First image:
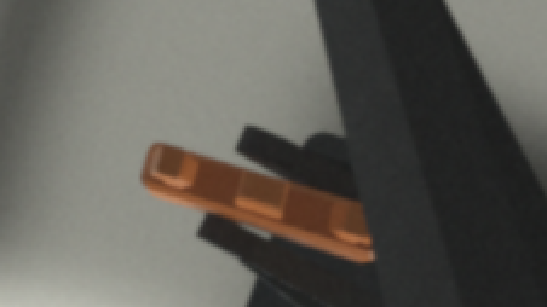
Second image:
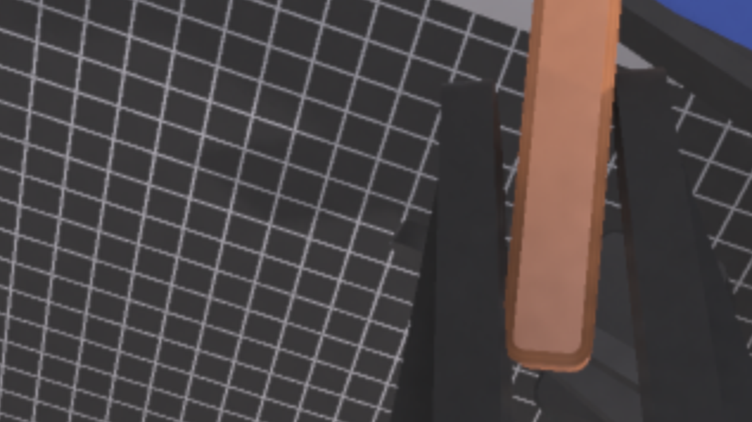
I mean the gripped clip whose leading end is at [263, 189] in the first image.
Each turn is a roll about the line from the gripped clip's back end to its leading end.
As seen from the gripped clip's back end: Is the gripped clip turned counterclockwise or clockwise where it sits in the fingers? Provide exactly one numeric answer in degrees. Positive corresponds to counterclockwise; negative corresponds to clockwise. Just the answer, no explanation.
-9

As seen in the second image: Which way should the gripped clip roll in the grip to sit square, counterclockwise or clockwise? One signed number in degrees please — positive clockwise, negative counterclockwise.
-9
